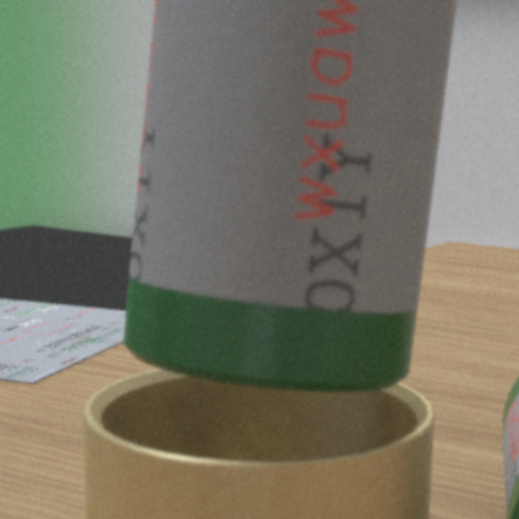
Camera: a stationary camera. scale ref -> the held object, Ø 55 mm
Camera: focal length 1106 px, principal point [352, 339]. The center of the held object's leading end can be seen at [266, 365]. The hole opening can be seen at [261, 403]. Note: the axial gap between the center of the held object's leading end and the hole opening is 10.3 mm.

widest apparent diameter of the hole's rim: 317 px
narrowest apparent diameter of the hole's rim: 93 px
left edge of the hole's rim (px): [102, 402]
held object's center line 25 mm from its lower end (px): [280, 236]
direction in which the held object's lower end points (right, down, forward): [-0.12, 0.99, 0.12]
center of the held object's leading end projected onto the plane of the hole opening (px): [265, 416]
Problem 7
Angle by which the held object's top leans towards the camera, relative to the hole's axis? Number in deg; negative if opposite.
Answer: -6
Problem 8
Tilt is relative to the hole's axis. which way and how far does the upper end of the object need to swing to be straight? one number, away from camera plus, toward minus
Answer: -6°
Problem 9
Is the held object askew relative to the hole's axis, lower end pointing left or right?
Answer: left
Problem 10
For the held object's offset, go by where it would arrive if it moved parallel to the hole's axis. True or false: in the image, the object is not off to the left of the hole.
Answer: True
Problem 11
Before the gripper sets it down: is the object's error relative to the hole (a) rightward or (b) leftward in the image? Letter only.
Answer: a
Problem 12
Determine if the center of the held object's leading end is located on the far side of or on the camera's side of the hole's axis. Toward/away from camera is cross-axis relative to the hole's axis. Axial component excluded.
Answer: camera's side
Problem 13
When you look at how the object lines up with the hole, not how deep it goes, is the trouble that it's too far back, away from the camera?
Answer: No
